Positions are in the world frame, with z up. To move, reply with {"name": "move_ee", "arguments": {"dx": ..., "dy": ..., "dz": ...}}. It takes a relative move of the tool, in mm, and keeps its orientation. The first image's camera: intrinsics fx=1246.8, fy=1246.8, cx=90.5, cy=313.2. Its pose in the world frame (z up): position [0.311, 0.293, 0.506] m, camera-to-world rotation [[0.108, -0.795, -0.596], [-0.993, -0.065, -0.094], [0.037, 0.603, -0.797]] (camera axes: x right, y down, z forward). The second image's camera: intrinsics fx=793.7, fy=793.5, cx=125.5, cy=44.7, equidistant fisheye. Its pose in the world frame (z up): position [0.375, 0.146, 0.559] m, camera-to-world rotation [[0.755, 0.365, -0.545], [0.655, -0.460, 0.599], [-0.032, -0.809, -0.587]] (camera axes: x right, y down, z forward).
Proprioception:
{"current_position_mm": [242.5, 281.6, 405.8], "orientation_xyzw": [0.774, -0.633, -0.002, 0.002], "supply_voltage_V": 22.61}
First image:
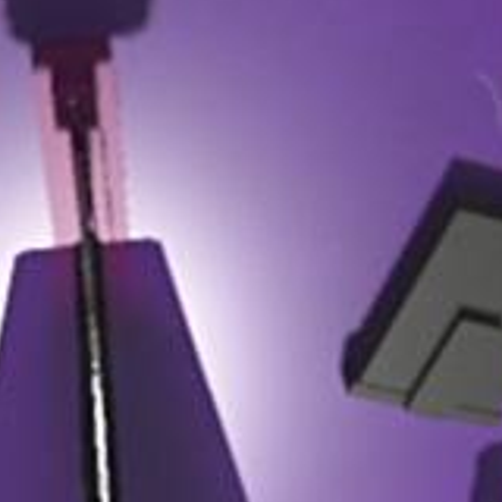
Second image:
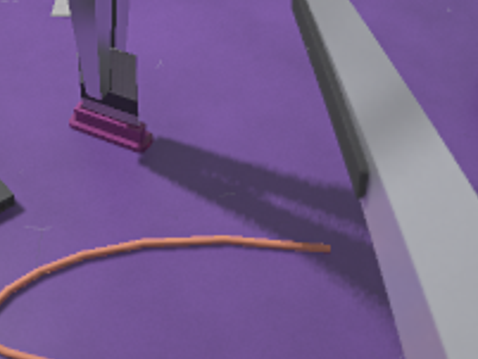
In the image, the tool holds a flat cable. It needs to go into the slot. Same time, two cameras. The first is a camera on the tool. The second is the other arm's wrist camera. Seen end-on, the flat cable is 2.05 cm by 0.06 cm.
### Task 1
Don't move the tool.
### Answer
{"name": "move_ee", "arguments": {"dx": 0.0, "dy": 0.0, "dz": 0.0}}
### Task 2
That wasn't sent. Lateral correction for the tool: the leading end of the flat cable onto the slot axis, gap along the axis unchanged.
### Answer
{"name": "move_ee", "arguments": {"dx": -0.1, "dy": -0.1, "dz": 0.0}}
